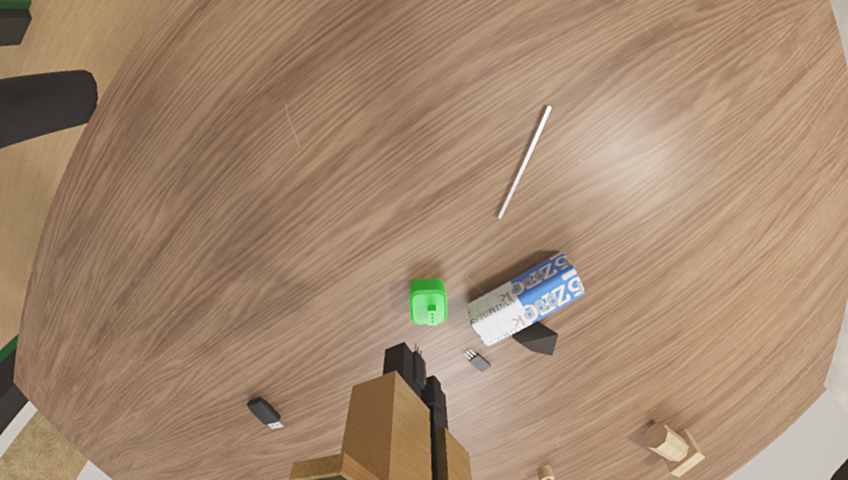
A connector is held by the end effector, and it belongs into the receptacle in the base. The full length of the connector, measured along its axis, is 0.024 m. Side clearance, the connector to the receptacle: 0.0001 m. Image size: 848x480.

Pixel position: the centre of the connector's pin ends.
[418, 347]

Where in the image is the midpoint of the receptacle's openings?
[432, 318]

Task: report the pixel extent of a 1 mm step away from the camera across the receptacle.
1.4

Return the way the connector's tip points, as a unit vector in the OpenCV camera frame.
[0.00, -0.35, 0.94]

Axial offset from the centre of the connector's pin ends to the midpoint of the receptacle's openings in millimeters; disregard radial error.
38.4 mm

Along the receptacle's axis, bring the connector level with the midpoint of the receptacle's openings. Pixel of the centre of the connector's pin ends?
[418, 304]

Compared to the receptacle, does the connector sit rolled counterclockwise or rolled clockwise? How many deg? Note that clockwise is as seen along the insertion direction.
Can't tell exactly from this view: probably between 7 degrees counterclockwise and 35 degrees counterclockwise. I'd look again from closer, or from another side.

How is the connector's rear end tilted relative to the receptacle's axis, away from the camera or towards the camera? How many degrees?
Unclear from this view: somewhere between 10 degrees towards and 29 degrees away. A closer look or another angle would help.

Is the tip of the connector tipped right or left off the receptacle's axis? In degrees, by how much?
Can't tell exactly from this view: somewhere between 9 degrees left and 25 degrees right. A closer look or another angle would help.

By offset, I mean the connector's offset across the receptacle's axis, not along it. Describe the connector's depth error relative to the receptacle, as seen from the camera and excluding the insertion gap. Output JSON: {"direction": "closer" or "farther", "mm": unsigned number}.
{"direction": "closer", "mm": 10.2}
